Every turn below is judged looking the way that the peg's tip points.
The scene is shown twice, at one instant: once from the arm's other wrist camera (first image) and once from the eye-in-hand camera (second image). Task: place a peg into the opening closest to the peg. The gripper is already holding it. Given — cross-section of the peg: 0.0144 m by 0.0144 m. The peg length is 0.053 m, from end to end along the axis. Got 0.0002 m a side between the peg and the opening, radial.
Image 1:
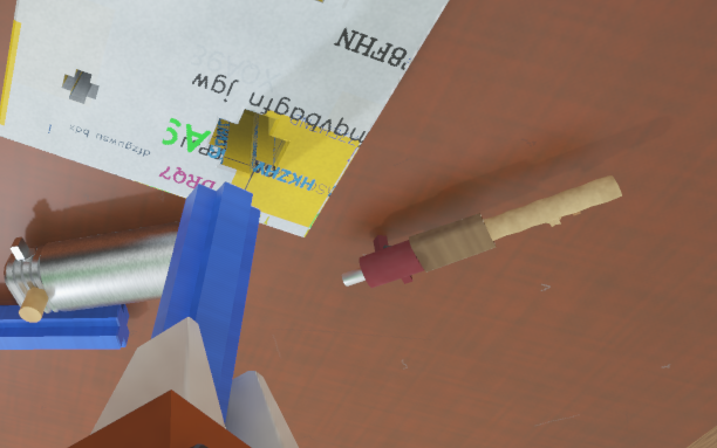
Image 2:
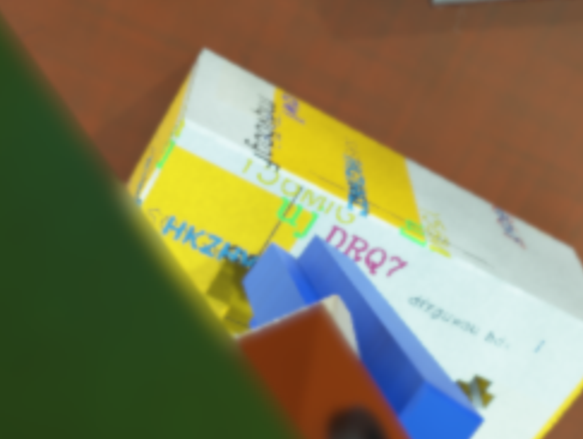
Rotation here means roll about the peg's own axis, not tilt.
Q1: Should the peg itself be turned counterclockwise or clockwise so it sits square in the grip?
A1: clockwise
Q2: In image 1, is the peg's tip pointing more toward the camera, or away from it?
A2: away
